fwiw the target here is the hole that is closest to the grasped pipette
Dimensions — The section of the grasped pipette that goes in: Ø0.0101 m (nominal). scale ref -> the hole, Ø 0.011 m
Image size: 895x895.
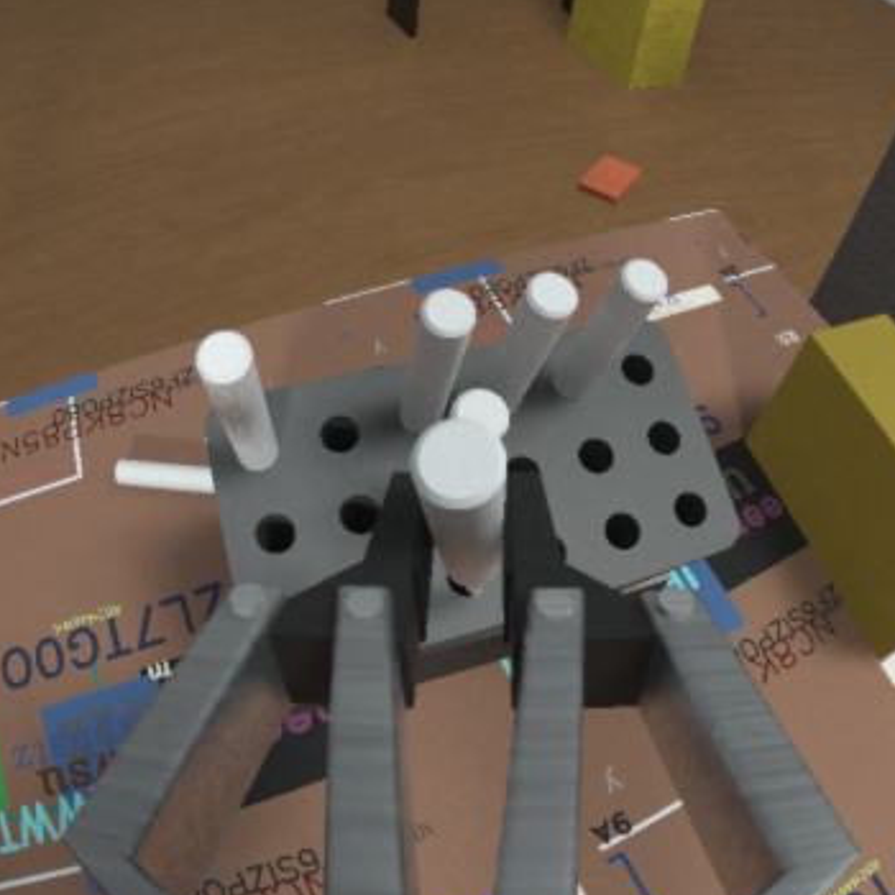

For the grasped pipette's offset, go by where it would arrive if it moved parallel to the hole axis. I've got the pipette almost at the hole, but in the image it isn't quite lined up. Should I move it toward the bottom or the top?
top
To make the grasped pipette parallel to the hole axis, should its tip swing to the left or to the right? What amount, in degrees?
left, 11°
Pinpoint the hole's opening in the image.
(467, 576)
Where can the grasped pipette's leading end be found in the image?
(476, 591)
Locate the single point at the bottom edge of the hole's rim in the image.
(466, 596)
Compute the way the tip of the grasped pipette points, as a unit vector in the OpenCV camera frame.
[-0.02, 0.41, 0.91]
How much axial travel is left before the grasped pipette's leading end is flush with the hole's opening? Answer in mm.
Can't tell exactly when looking along the axis: roughly 0 to 19 mm. A side view would settle it.
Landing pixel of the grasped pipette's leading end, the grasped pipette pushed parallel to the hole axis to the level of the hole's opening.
(473, 594)
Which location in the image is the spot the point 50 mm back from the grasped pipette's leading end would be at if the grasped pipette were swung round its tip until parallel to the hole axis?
(519, 559)
